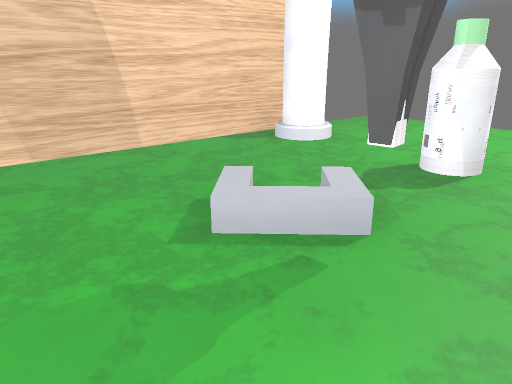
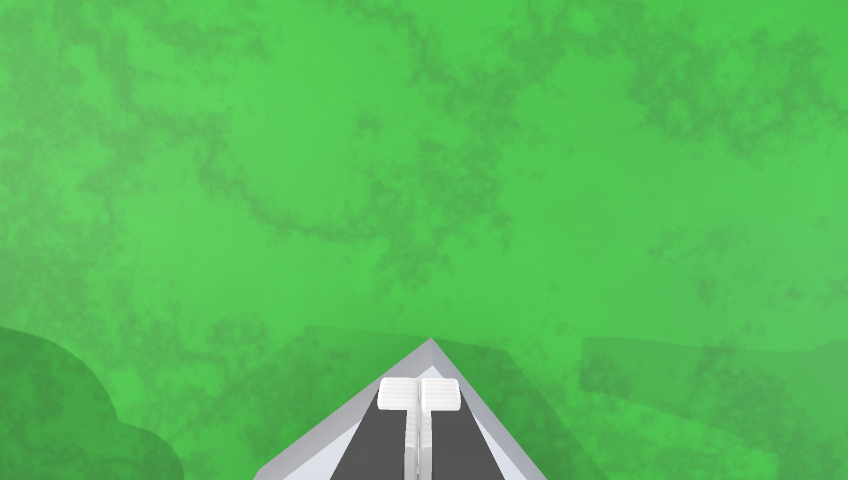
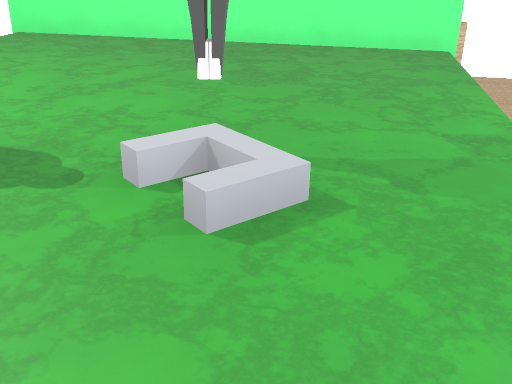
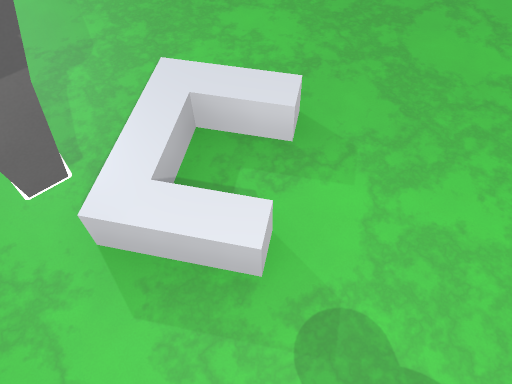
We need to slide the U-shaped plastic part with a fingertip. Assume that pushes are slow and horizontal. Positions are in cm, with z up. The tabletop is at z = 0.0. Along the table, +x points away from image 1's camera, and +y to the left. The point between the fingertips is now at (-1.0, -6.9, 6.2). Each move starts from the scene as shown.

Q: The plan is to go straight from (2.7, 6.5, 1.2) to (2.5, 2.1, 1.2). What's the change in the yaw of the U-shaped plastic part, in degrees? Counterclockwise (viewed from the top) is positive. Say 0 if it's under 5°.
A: 0

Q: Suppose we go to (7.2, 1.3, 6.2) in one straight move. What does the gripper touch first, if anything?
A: Nothing

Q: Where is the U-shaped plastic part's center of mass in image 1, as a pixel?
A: (289, 199)

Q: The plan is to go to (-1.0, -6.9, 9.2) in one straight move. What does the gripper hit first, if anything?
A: Nothing

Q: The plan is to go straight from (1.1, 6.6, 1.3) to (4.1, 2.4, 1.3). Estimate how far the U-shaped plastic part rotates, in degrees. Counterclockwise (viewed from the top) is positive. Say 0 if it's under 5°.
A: -18

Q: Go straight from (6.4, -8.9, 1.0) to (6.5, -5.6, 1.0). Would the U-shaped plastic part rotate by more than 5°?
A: Yes.

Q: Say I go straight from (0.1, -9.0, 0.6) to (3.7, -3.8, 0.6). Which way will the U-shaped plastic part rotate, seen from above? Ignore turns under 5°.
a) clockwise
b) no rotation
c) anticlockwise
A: c

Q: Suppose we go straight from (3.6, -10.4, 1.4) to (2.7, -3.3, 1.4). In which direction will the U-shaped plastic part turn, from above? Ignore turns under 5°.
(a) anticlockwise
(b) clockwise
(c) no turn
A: c

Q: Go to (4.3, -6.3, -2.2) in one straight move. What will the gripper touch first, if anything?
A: The U-shaped plastic part

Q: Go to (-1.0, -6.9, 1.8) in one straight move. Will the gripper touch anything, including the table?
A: Yes.

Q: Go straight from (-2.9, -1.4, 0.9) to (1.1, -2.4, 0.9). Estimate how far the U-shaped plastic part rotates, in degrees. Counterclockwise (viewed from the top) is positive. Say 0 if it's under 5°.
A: 17

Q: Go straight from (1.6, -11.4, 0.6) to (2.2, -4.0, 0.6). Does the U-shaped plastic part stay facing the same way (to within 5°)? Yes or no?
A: Yes

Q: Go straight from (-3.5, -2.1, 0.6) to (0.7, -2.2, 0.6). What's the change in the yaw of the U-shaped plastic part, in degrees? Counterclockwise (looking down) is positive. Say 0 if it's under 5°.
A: 13

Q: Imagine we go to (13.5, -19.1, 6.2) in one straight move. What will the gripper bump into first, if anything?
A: The bottle
